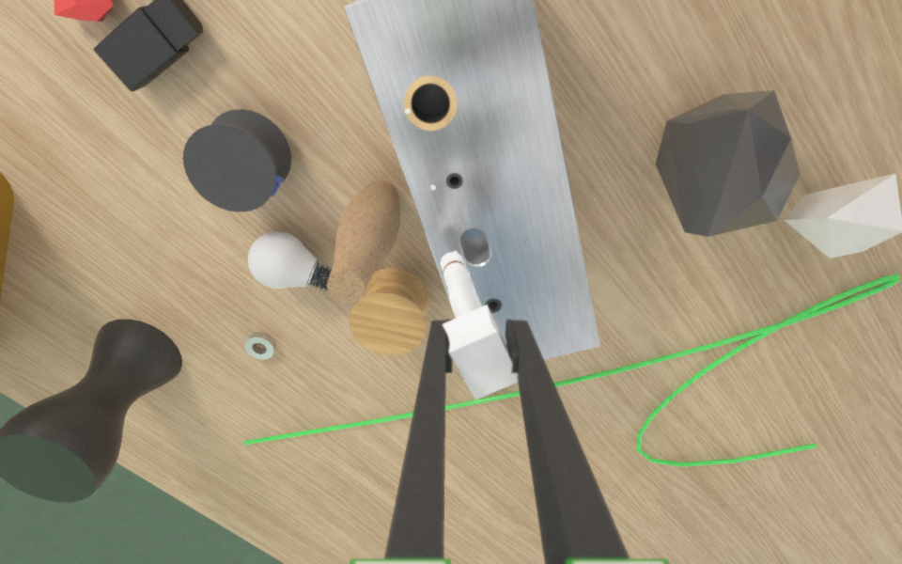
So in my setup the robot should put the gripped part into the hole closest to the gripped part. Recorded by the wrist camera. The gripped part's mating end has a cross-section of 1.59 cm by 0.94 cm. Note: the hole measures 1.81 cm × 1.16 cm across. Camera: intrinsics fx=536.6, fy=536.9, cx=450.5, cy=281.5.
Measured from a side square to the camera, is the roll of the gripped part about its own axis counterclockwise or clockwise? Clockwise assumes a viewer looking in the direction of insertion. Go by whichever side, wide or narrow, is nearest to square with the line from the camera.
Counterclockwise

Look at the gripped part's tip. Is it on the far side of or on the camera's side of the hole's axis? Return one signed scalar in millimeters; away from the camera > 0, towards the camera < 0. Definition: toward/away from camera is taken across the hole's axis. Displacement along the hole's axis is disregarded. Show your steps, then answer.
Tip at [454, 267], hole at [475, 247]
Gap along the axis ≈ 12.5 mm
Pushed straight in, it lands at [453, 253]
Its miss has a component of 3.8 px away from the camera
Scale that way ≈ 2.02 px/mm
Offset = 3.8 / 2.02 = 1.9 mm
Answer: 1.9

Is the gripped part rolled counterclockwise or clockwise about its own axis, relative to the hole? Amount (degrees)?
Counterclockwise, 7°

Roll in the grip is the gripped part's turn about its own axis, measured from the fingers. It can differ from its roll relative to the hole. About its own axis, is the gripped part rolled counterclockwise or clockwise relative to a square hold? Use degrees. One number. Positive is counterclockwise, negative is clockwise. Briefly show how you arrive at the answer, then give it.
Across its tip, its midline runs from [445, 271] to [464, 263]
Square in the fingers, that would run from [444, 268] to [465, 266]
So it's rolled about 23° counterclockwise
Answer: 23

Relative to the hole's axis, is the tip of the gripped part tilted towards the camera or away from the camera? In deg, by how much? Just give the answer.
Away, 1°

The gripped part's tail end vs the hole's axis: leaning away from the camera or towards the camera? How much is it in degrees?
Towards, 1°

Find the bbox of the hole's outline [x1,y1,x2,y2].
[459, 229, 490, 265]

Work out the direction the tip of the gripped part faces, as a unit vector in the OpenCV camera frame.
[-0.14, -0.48, 0.86]

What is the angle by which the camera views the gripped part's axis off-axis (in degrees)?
29°

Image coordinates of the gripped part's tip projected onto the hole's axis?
[477, 261]

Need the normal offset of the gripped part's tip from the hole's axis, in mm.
9.7 mm

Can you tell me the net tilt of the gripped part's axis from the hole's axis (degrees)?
7°
